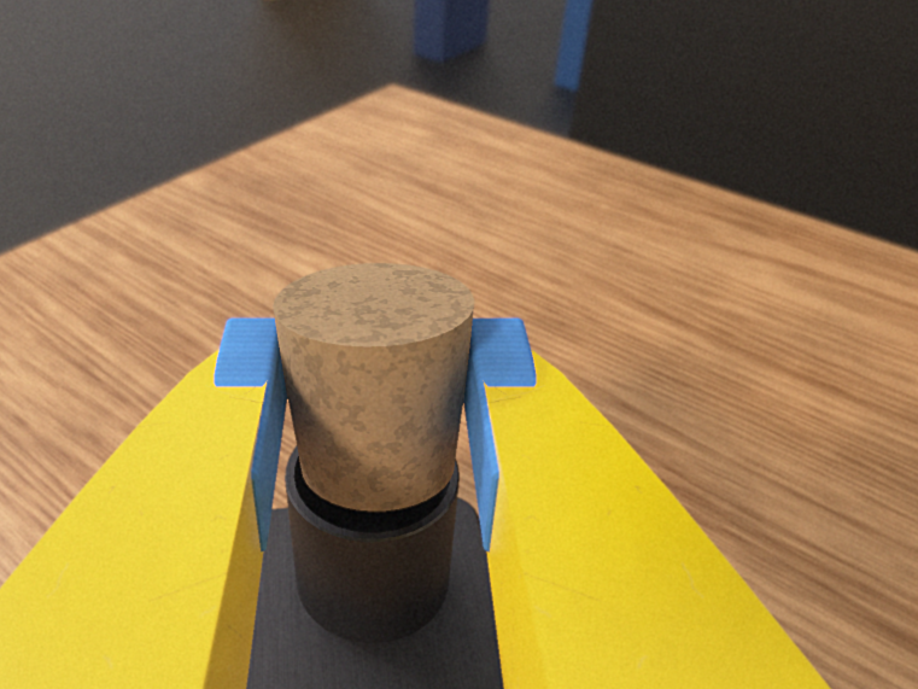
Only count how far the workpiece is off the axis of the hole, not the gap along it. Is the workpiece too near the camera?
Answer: Yes

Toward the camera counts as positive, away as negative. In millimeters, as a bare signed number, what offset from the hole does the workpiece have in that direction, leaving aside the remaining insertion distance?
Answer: 7.7

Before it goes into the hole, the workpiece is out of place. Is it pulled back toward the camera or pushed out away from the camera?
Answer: Pulled back

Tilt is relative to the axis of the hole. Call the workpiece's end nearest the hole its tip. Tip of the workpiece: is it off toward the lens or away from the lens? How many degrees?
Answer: Toward the lens, 10.8°

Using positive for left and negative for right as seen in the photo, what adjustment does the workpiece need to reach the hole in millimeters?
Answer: +1.0 mm

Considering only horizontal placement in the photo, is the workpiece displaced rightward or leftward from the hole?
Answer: It's displaced rightward.
